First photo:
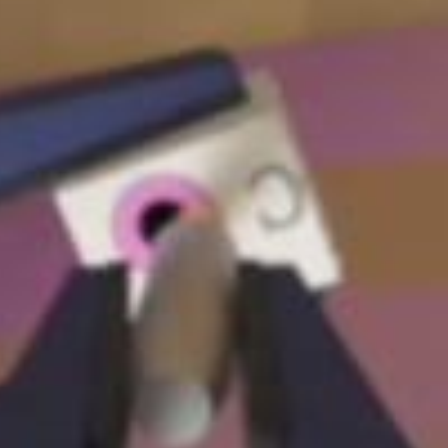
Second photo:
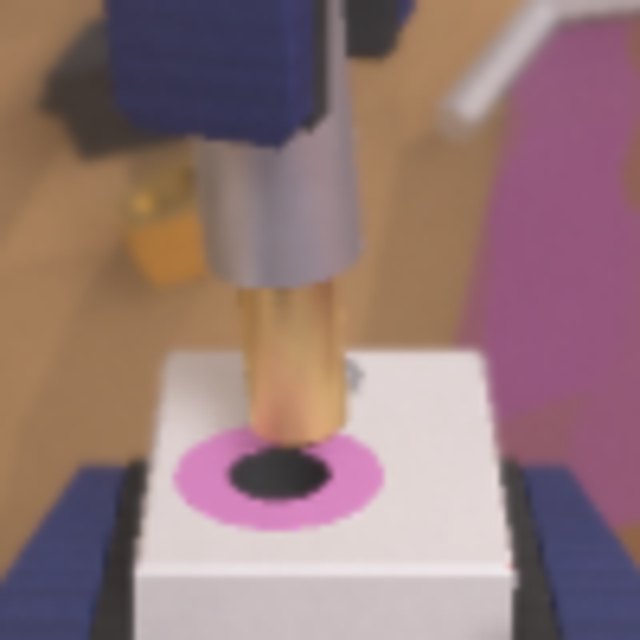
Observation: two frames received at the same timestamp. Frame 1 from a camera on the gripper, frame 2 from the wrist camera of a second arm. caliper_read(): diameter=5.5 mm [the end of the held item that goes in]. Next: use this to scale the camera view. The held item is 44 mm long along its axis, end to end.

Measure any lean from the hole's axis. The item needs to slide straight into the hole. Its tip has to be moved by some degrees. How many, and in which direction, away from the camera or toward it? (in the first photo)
4 degrees, toward the camera.

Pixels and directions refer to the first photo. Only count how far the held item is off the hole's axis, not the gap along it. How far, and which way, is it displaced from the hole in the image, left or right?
4 mm right

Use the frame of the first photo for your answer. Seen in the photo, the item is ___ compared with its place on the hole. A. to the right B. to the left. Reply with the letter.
A

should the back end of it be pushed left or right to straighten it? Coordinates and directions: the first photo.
right

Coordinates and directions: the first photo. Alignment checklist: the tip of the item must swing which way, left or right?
left
